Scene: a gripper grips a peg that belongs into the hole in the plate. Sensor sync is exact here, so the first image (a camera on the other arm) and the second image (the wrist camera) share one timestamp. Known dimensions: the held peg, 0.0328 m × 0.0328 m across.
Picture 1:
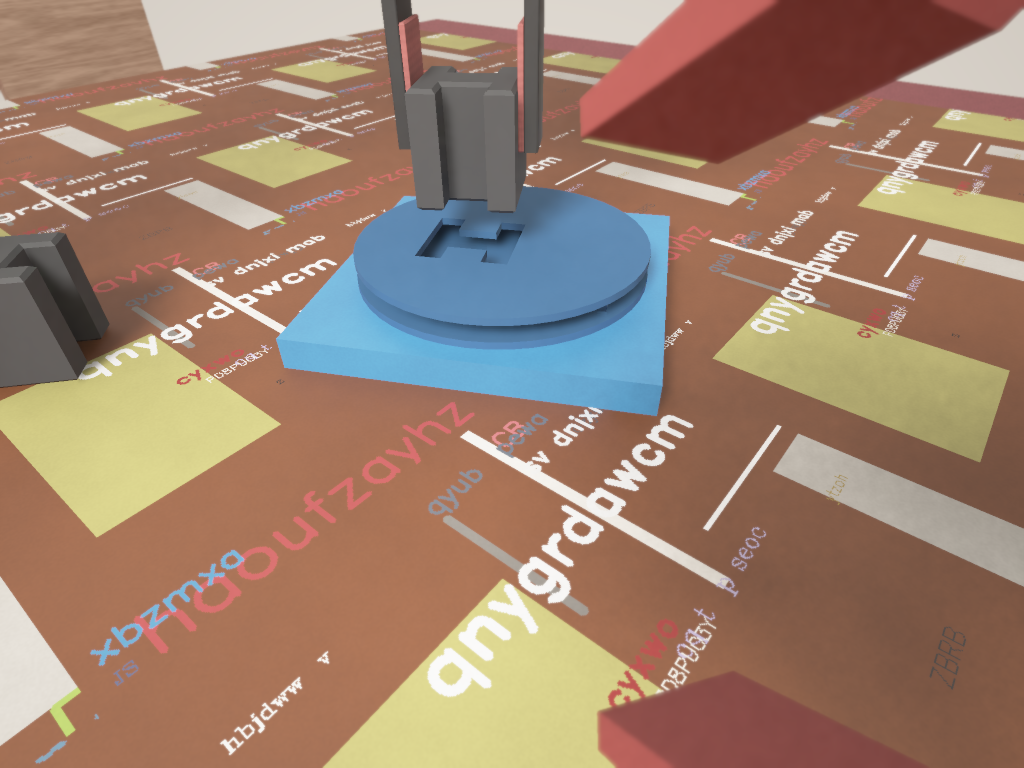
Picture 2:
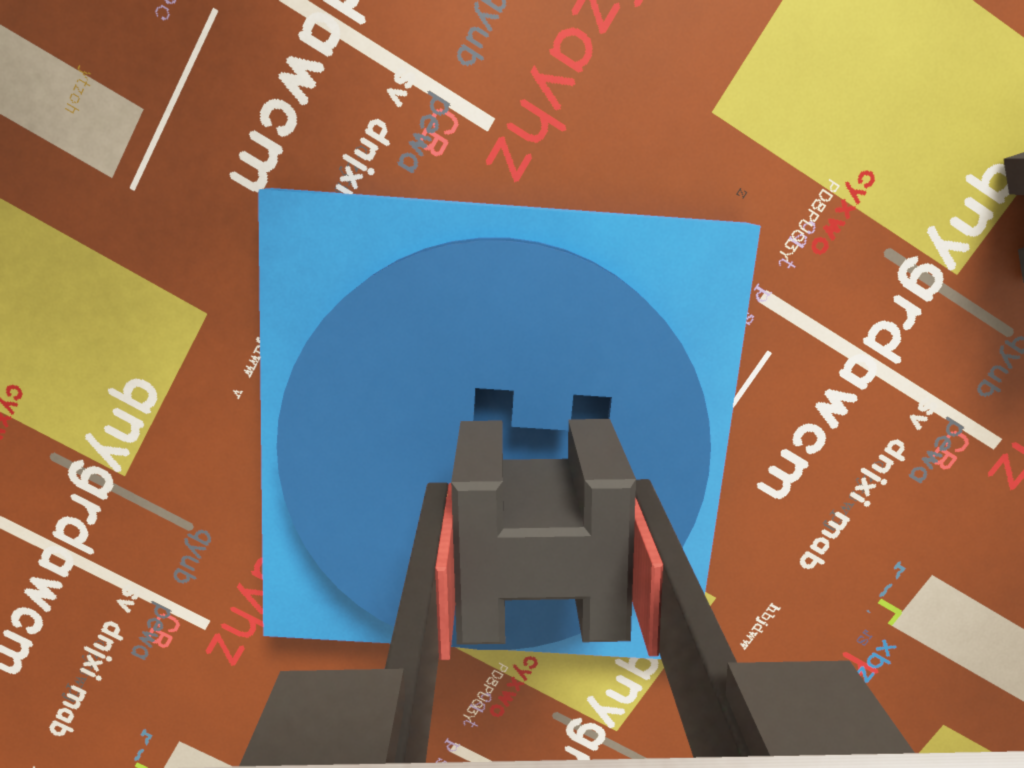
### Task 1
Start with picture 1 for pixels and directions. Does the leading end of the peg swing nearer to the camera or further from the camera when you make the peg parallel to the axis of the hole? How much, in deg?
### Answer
0°
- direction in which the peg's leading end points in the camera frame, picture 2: [-0.01, -0.26, 0.96]
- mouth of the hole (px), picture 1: (472, 239)
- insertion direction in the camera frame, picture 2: [-0.01, -0.26, 0.96]
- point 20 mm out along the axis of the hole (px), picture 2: (541, 488)

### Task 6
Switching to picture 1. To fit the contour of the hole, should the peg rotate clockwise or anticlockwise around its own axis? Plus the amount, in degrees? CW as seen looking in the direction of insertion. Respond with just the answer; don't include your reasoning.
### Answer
clockwise, 5°

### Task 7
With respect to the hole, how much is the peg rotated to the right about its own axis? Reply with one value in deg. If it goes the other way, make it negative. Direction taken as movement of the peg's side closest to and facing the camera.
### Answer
5

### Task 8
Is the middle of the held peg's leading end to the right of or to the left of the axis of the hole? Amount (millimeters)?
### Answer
right, 1.5 mm

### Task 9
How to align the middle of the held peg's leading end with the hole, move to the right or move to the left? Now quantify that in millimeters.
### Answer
left, 1.5 mm
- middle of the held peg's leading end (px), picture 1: (474, 194)
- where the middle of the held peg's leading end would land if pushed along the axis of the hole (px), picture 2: (532, 461)

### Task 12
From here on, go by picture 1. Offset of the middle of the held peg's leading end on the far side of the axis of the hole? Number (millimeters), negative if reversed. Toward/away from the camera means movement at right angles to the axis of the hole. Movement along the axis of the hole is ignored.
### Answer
0.9

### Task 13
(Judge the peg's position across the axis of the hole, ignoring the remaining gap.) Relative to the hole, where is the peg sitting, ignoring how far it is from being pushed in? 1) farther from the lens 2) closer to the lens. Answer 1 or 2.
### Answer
1
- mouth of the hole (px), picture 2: (538, 456)
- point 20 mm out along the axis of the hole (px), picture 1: (469, 185)
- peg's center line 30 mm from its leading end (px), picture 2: (542, 548)
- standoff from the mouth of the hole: 16.5 mm
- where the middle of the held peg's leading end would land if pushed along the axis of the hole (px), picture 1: (476, 238)
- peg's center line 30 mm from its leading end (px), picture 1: (469, 102)
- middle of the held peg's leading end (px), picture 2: (535, 487)

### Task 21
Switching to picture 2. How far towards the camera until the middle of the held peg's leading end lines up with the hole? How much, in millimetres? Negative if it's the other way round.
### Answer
1.0
